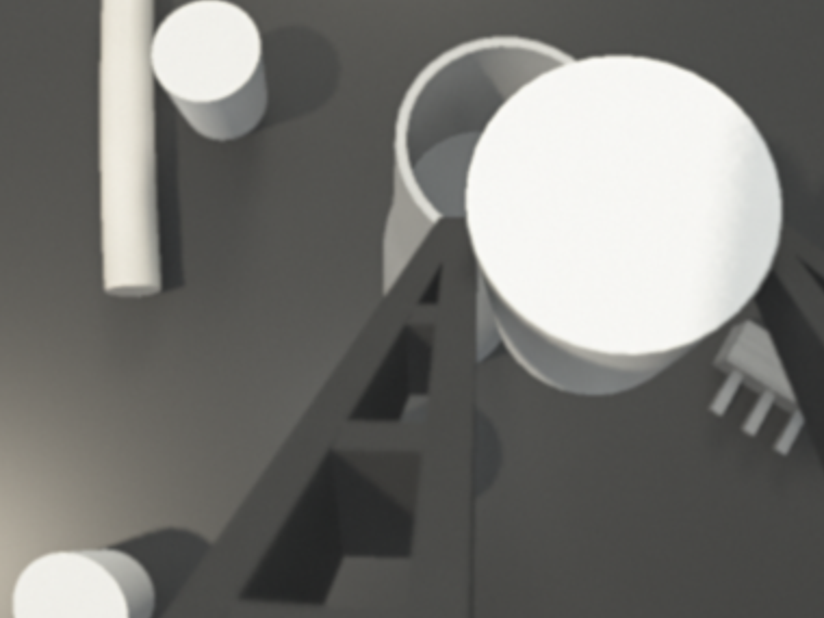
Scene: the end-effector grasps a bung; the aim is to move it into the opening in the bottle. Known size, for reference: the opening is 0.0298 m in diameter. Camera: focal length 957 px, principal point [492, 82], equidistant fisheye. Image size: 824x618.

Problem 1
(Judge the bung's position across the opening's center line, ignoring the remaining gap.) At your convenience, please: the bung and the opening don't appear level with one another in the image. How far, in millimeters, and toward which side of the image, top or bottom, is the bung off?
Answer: Toward the bottom, 22.9 mm
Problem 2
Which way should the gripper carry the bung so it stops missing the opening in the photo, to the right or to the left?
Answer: It should carry it to the left.
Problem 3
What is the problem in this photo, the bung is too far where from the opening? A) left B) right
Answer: B
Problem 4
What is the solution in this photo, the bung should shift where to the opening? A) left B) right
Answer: A
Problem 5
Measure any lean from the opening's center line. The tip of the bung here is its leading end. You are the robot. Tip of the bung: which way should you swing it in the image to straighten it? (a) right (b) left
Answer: b
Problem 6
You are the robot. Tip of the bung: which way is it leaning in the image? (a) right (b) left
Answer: a
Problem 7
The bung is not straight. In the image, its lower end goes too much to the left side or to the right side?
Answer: right
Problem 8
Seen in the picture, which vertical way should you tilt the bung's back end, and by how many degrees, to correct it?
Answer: Down, 5°
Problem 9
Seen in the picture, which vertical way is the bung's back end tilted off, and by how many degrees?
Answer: Up, 5°
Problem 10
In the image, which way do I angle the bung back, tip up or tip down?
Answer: Tip up
